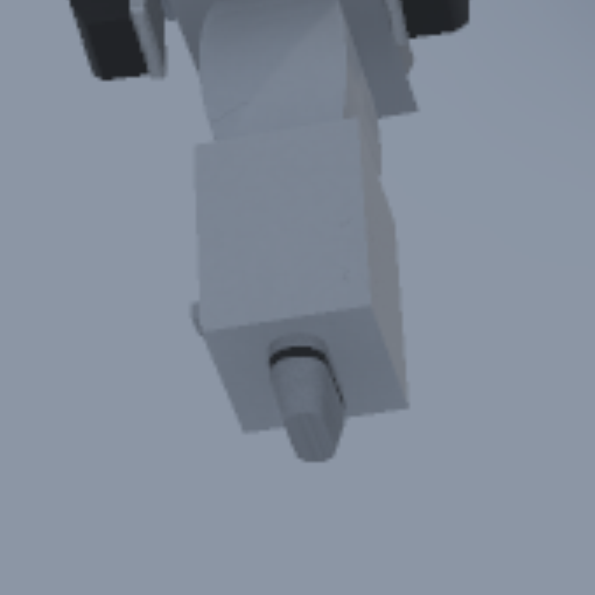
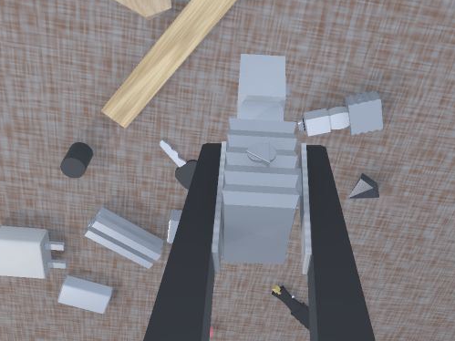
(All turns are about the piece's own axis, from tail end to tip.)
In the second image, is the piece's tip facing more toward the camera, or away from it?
Away
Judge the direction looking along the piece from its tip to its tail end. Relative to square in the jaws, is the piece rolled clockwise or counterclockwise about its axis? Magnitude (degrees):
Counterclockwise, 3 deg
